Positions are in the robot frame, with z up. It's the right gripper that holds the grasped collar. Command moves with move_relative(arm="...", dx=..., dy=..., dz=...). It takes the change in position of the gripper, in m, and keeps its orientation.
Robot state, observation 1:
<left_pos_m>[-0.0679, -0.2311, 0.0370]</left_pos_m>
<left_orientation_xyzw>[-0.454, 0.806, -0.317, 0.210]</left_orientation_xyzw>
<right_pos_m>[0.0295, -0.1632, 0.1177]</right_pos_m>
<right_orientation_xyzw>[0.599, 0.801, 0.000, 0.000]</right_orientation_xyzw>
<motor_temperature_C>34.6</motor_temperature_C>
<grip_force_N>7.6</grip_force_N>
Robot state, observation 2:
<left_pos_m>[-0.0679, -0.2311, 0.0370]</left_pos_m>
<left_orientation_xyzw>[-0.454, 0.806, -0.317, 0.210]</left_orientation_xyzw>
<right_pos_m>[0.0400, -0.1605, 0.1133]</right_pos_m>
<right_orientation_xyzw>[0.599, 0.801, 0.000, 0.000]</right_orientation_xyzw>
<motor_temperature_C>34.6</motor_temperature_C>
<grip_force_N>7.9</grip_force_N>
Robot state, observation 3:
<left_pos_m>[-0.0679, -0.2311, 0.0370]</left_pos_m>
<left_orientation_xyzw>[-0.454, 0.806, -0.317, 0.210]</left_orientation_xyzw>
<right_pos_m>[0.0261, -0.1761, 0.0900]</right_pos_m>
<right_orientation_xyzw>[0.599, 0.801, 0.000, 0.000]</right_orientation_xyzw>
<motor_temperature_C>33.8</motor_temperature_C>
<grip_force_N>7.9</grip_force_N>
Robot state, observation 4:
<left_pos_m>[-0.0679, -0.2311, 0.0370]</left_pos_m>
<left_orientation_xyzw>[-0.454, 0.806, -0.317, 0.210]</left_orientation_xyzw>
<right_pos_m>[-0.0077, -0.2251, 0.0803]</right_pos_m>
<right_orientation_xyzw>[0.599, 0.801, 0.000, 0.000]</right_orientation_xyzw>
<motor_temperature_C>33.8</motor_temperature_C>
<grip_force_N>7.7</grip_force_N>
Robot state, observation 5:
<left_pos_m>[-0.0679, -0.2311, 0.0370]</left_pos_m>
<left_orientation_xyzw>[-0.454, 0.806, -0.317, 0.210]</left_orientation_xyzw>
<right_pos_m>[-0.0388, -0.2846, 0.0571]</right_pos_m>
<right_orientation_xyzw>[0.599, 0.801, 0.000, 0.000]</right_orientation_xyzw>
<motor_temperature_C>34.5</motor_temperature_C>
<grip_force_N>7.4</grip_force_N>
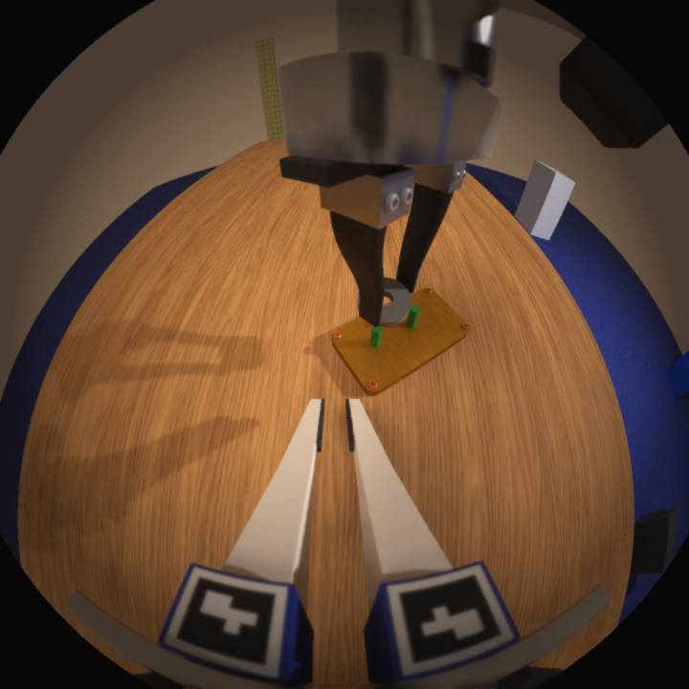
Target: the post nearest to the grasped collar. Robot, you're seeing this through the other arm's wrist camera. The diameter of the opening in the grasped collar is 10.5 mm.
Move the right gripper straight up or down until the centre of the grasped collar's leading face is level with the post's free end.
move_relative(arm="right", dx=0.0000, dy=0.0000, dz=-0.0269)
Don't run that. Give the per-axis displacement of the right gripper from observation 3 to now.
[-0.0649, -0.1085, -0.0329]
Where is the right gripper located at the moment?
[-0.0388, -0.2846, 0.0571]
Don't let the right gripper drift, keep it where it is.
move_relative(arm="right", dx=0.0000, dy=0.0000, dz=0.0000)
